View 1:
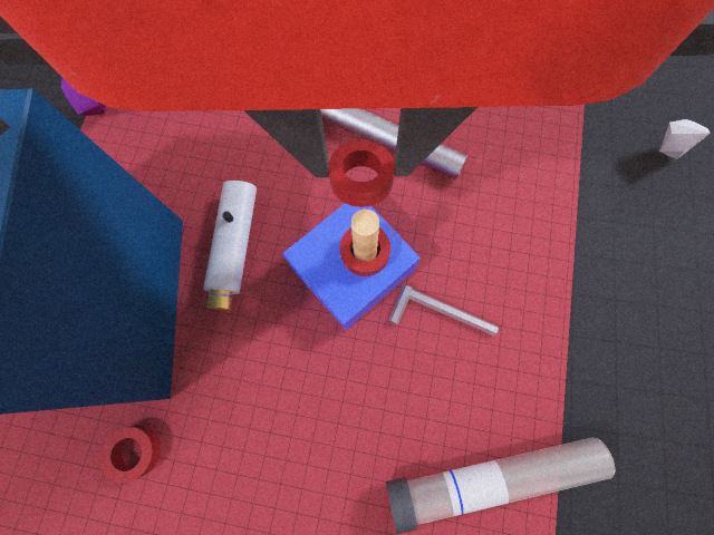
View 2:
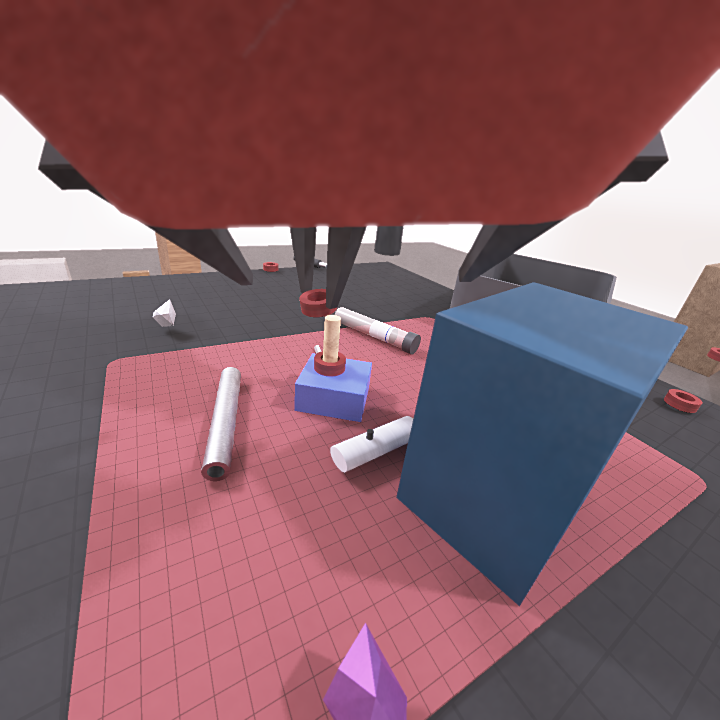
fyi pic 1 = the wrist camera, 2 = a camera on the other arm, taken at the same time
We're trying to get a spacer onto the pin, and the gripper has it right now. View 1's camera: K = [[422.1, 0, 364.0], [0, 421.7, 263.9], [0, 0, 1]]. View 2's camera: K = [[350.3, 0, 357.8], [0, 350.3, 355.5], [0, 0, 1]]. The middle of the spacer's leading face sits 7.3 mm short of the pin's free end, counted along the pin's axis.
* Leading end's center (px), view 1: [361, 181]
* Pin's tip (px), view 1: [365, 222]
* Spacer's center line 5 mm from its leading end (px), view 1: [361, 170]
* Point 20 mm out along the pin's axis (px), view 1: [365, 193]
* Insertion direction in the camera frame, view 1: [0.00, 0.27, 0.96]
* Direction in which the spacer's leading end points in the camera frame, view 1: [-0.01, 0.44, 0.90]
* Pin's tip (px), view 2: [332, 318]
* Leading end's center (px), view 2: [319, 309]
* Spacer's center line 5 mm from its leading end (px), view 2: [318, 300]
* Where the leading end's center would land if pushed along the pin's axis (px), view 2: [318, 322]
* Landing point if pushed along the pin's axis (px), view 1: [361, 192]
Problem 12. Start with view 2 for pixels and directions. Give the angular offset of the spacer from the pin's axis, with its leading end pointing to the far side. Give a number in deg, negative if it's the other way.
+6
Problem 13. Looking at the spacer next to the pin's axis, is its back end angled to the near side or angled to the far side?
Near side
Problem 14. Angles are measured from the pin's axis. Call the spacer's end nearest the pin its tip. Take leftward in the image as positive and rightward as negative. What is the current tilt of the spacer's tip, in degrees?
-9°
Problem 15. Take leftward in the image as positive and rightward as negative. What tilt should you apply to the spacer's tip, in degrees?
9°
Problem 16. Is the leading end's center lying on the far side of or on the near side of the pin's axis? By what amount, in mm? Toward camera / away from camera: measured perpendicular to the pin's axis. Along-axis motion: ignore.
6.8 mm to the near side
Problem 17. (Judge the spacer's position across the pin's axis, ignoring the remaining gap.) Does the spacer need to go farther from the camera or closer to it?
Farther from the camera, by 6.8 mm.
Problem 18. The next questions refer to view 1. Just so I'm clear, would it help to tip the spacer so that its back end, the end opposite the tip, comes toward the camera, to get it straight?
Yes
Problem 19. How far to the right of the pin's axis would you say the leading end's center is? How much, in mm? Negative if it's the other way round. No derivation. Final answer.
-1.0
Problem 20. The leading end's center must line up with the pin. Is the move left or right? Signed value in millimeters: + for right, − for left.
+1.0
